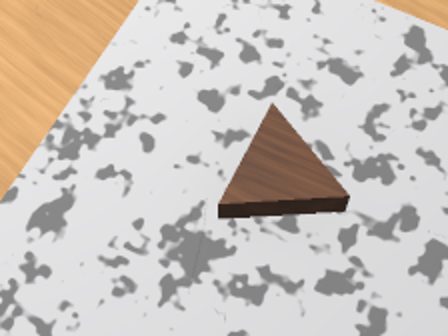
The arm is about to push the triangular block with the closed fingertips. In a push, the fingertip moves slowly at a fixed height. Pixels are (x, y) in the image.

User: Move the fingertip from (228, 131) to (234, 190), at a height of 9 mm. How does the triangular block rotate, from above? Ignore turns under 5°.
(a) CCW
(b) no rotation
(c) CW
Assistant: a
